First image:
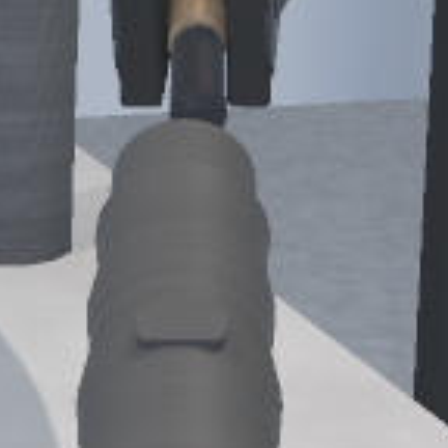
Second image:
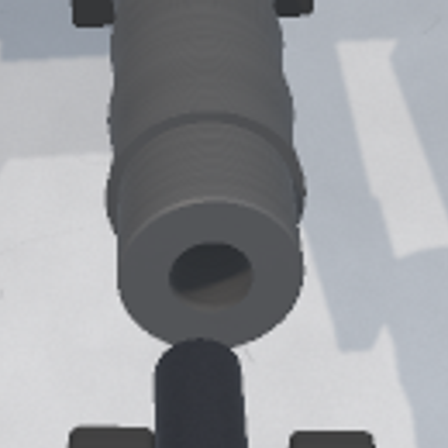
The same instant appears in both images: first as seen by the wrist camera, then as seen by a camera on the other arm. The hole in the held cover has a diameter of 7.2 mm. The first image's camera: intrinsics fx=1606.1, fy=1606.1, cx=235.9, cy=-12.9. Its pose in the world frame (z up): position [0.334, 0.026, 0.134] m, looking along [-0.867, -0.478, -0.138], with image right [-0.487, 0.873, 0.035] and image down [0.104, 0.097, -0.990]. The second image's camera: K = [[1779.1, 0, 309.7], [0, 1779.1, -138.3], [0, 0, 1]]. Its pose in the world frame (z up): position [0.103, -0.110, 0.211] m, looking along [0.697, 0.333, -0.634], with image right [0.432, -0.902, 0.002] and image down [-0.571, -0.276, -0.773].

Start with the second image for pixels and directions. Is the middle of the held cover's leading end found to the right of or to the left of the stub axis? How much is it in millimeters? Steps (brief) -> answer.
Leading end at (211,277), stub at (197,360)
Gap along the axis ≈ 11.7 mm
Pushed straight on, it lands at (216,369)
Its miss has a component of 19.0 px to the right
Scale that way ≈ 12.79 px/mm
Offset = 19.0 / 12.79 = 1.5 mm
So: 1.5 mm right
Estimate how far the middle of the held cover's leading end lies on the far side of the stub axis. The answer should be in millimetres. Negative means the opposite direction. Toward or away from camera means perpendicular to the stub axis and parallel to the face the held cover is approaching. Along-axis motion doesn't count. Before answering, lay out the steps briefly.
The second image: leading end at (211,277), stub at (197,360)
The first image: leading end at (184,181), stub at (198,122)
Let g be the gap along the axis, d the offset away from the second image's camera, and s the offset to the right in the second image
s ≈ 1.5 mm
In the second image it looks 6.6 mm out along the axis: 0.63 g - 0.77 d + 0.01 s = 6.6
In the first image it looks 6.5 mm out along the axis: 0.47 g + 0.88 d - 0.02 s = 6.5
Solving: g = 11.8 mm, d = 1.1 mm
So: 1.1
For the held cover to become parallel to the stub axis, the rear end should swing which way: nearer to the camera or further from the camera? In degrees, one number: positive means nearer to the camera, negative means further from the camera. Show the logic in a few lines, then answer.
Leading end at (211,277)
30 mm back along its center line: (199,93)
If it were straight, that would be at (199,93)
The difference has a component of 0.0 px further from the camera
At about 8.64 px/mm, that's 0.0 / 8.64 = 0.0 mm
Its rear end leans asin(0.0 / 30) = 0° that way
So: 0
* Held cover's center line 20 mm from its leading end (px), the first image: (182,283)
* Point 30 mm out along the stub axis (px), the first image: (197,265)
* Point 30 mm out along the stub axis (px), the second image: (187,149)
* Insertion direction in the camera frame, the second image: [0.09, 0.40, -0.91]
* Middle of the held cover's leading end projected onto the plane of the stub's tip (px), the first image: (185,129)
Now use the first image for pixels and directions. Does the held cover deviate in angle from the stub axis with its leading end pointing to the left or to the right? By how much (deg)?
0°
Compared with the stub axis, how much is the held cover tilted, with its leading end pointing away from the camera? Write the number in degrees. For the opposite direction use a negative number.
0
